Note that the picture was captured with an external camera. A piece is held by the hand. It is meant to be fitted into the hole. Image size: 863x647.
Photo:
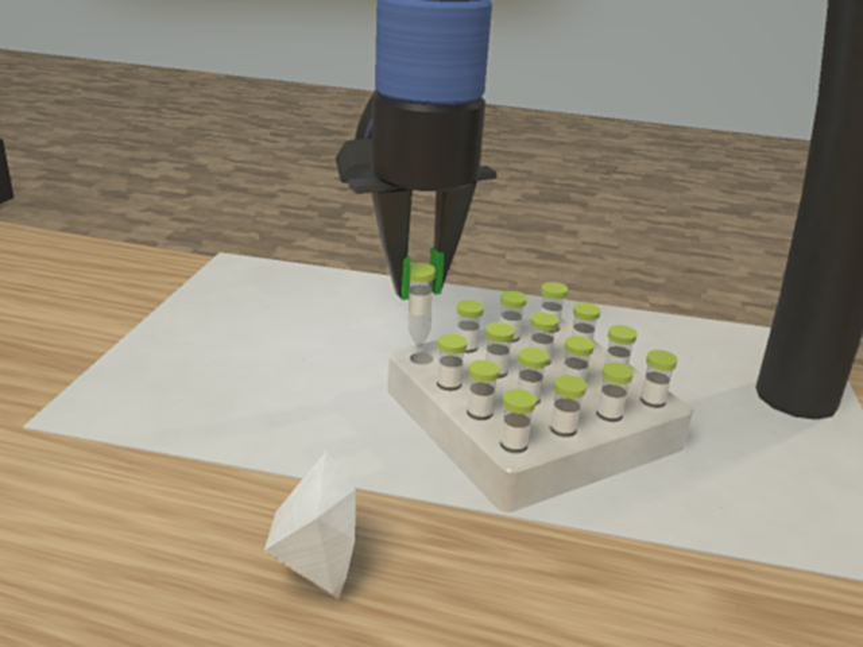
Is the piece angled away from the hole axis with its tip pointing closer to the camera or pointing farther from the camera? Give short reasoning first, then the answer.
If it were straight, the piece would be seen about 61° from end-on
It's seen about 57° from end-on
Its back end leans 61 - 57 = 4° closer to the camera, so its tip points farther from the camera
Final answer: Farther

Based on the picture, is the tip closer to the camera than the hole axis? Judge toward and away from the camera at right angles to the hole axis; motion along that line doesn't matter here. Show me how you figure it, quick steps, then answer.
Tip at (419, 346), hole at (421, 358)
Gap along the axis ≈ 8.5 mm
Pushed straight in, it lands at (418, 355)
Its miss has a component of 3.0 px farther from the camera
Scale that way ≈ 0.64 px/mm
Offset = 3.0 / 0.64 = 4.7 mm
Final answer: No
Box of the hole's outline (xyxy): [409, 352, 433, 364]
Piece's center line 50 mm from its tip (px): (420, 290)
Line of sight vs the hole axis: 60°
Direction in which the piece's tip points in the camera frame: [-0.02, 0.85, 0.52]
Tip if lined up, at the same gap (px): (422, 349)
